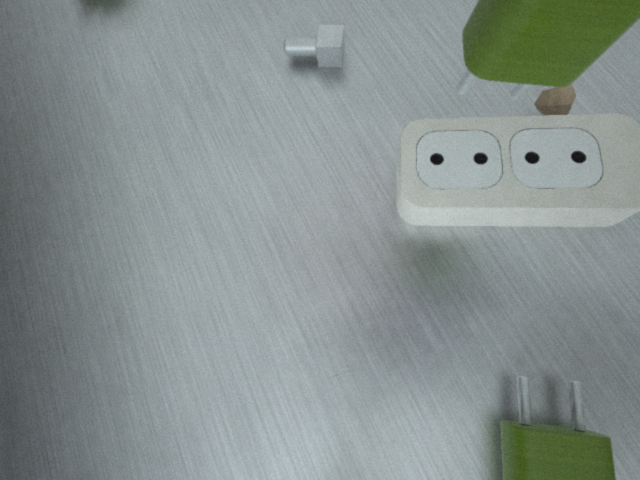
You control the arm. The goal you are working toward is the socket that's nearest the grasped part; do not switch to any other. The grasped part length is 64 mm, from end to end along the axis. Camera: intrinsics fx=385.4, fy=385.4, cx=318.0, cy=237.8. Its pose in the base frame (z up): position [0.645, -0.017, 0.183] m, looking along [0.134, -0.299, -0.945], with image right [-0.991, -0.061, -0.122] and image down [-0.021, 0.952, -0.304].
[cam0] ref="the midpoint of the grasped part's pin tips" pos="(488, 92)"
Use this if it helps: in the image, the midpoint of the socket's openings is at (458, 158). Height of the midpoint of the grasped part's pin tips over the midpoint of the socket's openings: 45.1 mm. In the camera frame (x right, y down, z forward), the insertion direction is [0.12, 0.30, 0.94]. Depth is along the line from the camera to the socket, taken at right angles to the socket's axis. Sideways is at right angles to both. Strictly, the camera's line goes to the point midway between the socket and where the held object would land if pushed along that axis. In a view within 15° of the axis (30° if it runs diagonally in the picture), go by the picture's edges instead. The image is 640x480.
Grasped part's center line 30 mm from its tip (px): (544, 20)
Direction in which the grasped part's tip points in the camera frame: [-0.07, 0.29, 0.96]
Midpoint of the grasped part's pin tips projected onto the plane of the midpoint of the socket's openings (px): (459, 158)
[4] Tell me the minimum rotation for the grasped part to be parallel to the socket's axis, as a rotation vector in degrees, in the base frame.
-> [1, 11, 0]
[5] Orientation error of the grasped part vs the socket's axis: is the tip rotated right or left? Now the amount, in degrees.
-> Left, 10 deg
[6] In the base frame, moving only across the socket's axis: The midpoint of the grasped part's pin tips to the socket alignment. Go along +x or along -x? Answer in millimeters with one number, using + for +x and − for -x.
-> 0.3
